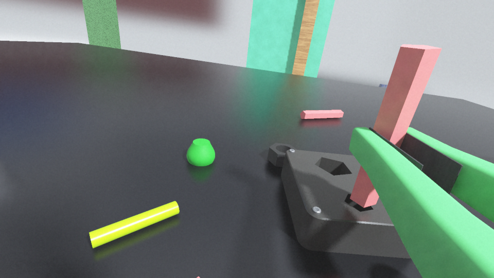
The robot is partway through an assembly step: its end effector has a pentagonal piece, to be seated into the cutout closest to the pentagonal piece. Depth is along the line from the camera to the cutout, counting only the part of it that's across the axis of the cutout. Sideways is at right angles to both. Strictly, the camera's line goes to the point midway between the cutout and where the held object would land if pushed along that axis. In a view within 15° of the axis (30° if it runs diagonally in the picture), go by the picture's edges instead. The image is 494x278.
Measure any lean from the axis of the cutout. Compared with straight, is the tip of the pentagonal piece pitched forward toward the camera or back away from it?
The tip is pitched back away from the camera.

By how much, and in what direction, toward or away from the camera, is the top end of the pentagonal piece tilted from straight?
9° toward the camera

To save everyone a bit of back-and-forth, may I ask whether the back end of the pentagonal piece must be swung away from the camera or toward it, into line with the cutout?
Away

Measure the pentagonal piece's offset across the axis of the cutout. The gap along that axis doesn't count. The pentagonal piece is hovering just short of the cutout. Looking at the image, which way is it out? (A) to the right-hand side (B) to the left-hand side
A

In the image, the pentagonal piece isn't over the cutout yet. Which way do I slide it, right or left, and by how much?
Left, 1.2 mm

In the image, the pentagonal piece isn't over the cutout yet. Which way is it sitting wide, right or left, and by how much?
Right, 1.2 mm
